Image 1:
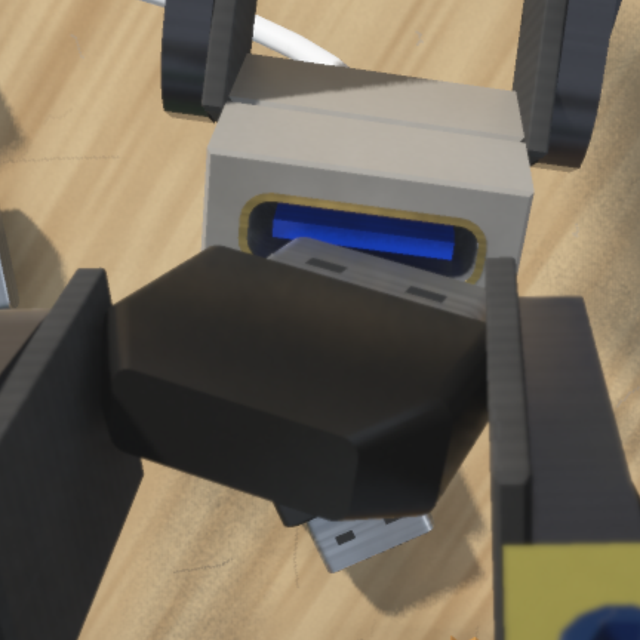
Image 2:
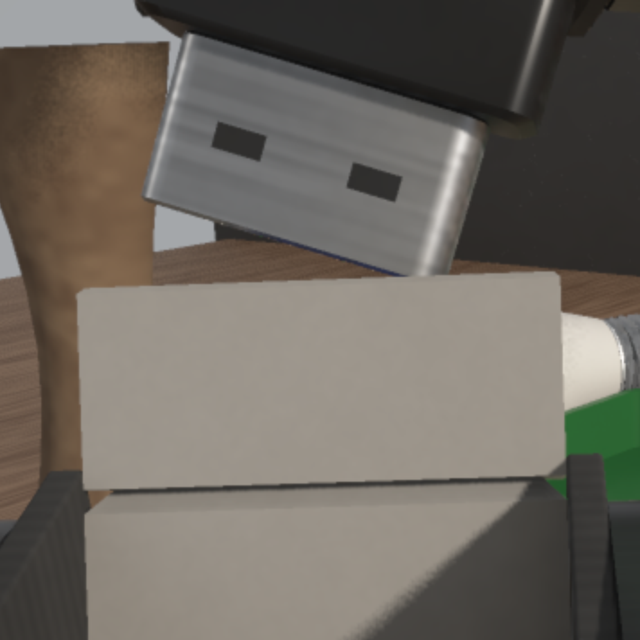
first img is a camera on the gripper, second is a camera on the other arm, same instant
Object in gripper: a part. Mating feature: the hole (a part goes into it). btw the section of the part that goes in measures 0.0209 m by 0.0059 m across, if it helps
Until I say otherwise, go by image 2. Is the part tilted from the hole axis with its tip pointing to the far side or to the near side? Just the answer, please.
Far side
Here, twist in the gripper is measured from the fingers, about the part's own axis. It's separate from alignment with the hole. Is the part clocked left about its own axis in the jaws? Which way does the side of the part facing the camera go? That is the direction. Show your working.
Across its tip, its midline runs from (145, 201) to (441, 290)
Square in the fingers, that would run from (138, 198) to (441, 291)
So it's rolled about 13° left
Answer: Yes
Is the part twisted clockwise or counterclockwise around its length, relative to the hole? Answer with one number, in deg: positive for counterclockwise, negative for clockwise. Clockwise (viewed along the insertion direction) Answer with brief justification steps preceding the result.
Across its tip, its midline runs from (145, 201) to (441, 290)
Matched to the hole, that would run from (145, 201) to (442, 291)
So it's rolled about 1° clockwise
Answer: -1
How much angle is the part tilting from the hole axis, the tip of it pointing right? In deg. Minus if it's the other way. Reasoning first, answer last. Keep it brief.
Tip at (293, 245)
10 mm back along its center line: (334, 99)
If it were straight, that would be at (288, 96)
The difference has a component of 45.3 px right
At about 15.1 px/mm, that's 45.3 / 15.1 = 3.0 mm
Its rear end leans asin(3.0 / 10) = 17° that way, so its tip points left
Answer: -17
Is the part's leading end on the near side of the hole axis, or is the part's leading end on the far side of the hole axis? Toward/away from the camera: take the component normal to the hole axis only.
Far side
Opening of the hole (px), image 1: (363, 243)
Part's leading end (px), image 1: (391, 291)
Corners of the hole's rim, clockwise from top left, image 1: (250, 197), (481, 228), (471, 287), (245, 258)
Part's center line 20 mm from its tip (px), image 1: (303, 374)
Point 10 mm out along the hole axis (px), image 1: (357, 295)
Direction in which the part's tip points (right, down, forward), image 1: [0.28, -0.33, 0.90]
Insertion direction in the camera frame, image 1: [-0.02, -0.49, 0.87]
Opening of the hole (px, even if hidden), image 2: (334, 295)
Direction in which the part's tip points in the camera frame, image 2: [-0.29, 0.95, 0.13]
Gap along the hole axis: 3.8 mm
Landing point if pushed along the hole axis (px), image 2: (295, 302)
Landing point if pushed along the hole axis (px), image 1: (392, 272)
